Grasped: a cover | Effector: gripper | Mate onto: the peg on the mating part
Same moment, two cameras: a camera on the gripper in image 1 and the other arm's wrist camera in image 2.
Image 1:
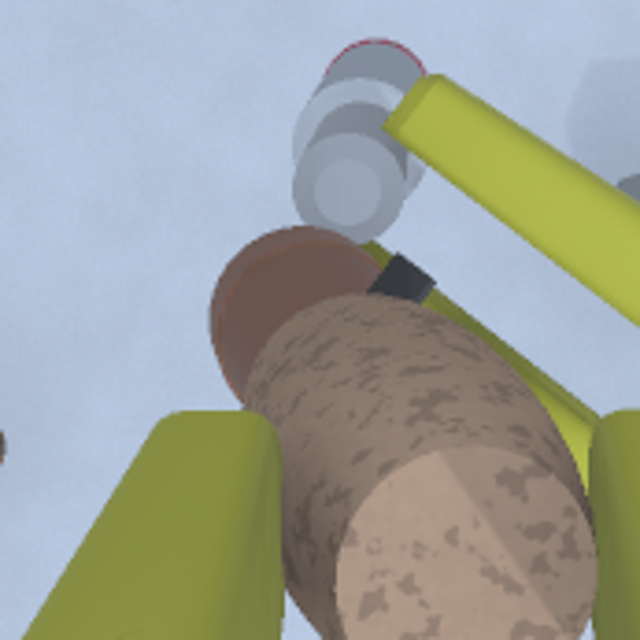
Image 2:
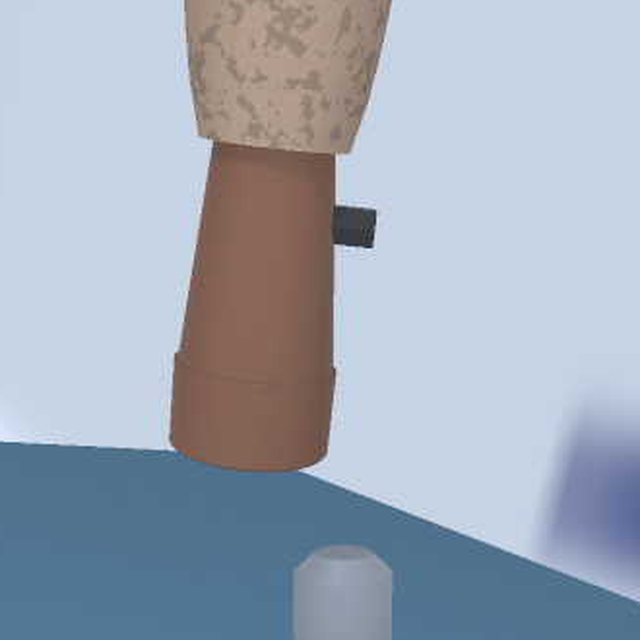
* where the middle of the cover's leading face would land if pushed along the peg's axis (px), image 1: (308, 293)
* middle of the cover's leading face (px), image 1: (300, 317)
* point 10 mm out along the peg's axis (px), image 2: (343, 450)
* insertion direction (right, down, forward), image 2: [0.00, 0.98, 0.18]
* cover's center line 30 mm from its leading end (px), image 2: (278, 109)
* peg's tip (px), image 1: (347, 192)
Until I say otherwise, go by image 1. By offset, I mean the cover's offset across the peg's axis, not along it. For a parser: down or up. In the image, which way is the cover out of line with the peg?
down
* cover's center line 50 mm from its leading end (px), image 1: (408, 484)
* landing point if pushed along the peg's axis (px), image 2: (250, 559)
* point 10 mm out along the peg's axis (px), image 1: (342, 209)
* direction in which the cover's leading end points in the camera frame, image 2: [-0.11, 0.94, 0.32]
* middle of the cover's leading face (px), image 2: (248, 446)
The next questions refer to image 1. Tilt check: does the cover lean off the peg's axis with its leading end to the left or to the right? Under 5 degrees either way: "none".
left
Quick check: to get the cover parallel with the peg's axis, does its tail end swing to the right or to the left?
left
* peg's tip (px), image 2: (343, 552)
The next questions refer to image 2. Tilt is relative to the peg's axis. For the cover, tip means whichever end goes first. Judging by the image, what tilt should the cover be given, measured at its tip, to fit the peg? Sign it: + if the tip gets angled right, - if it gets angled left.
6°
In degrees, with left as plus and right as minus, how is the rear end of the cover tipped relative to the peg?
-6°
